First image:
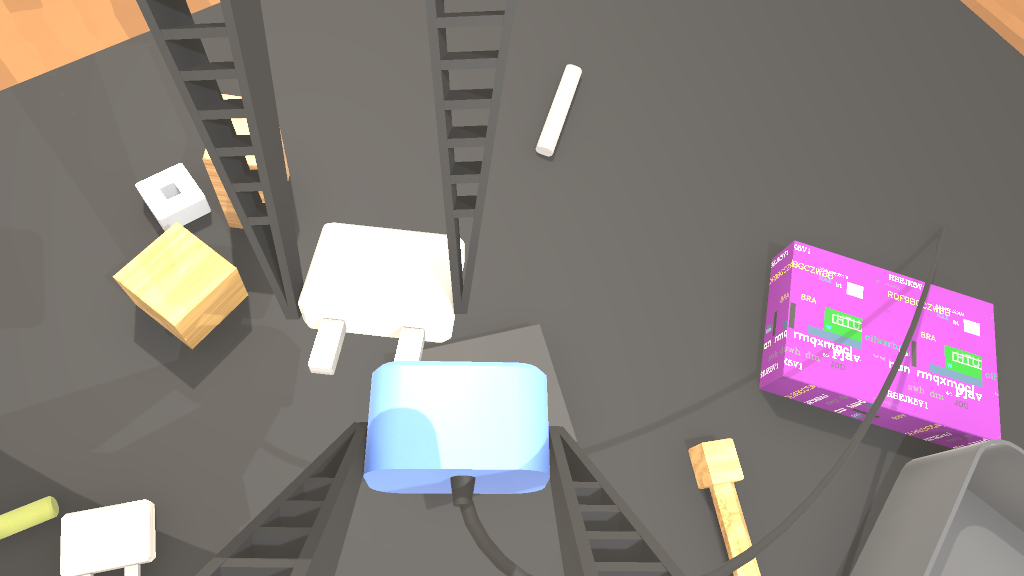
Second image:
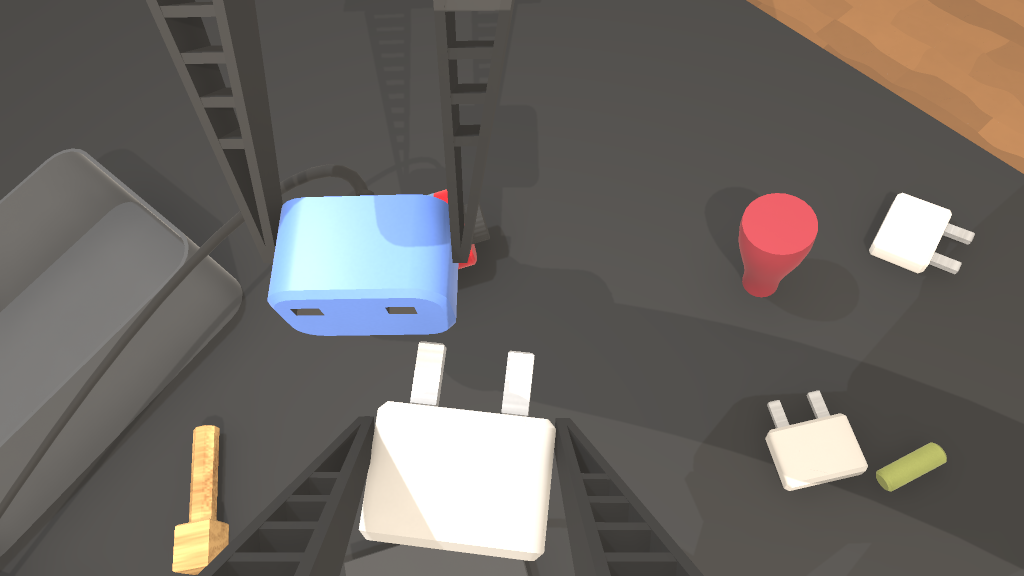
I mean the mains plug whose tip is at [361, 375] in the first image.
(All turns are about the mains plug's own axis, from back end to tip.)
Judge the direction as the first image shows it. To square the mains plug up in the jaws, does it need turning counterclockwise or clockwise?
counterclockwise
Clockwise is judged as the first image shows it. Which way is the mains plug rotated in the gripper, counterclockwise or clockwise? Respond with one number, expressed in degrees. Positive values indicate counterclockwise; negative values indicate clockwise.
-5
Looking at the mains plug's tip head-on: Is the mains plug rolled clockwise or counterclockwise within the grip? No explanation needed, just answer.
clockwise
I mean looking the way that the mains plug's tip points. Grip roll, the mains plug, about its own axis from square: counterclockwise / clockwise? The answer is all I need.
counterclockwise
